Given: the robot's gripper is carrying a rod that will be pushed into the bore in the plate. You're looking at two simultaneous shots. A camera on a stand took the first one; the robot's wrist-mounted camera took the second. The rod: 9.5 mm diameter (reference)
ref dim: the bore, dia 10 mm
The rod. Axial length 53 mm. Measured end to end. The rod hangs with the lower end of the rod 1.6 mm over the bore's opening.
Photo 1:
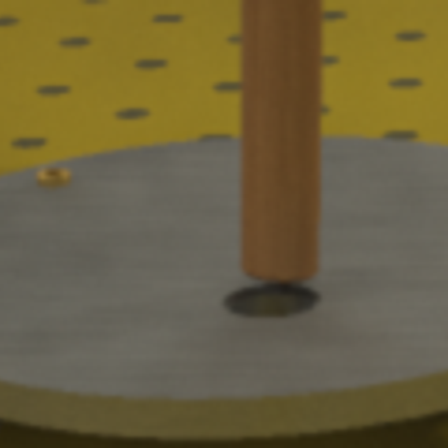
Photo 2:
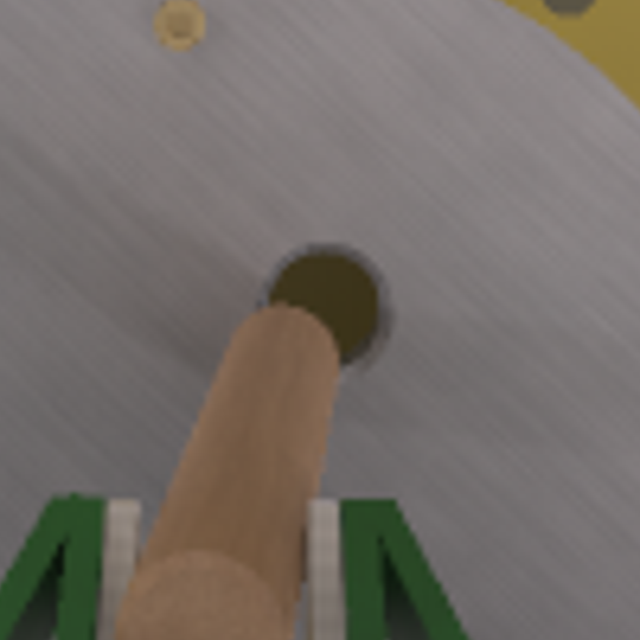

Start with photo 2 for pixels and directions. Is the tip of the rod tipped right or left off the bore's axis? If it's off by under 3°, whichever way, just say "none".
right
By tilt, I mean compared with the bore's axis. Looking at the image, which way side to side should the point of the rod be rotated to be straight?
Left
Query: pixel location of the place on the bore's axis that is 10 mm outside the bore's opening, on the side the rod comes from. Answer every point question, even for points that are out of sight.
(331,343)
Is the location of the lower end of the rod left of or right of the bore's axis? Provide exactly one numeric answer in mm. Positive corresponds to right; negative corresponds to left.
-3.7
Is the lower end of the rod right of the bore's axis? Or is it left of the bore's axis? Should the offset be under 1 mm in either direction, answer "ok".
left
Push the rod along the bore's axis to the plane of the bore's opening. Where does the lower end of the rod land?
(282,356)
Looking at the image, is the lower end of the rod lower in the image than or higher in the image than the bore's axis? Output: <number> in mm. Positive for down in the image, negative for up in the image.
3.5
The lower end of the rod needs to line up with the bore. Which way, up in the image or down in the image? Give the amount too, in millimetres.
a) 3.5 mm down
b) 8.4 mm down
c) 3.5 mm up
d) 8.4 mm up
c
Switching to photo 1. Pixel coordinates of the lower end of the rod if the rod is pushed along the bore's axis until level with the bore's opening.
(280,286)
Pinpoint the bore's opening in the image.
(271,300)
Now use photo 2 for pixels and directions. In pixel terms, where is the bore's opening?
(325,313)
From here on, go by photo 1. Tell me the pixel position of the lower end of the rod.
(279,273)
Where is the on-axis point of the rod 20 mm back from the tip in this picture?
(281,107)
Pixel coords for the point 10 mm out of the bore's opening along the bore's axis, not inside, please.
(265,220)
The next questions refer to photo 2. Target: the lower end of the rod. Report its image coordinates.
(283,361)
